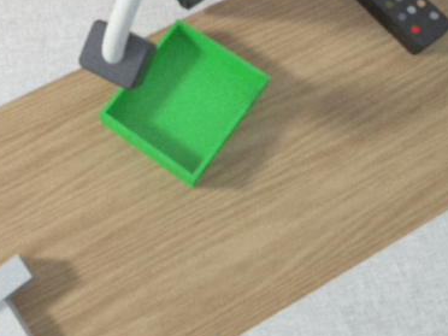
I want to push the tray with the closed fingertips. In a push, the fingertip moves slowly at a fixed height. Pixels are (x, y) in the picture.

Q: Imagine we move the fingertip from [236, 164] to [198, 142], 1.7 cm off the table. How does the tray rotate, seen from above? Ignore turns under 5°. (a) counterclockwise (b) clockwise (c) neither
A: b

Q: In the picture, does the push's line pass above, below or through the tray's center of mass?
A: Below it

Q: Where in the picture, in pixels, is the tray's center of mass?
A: [184, 102]

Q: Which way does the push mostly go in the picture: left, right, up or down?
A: left
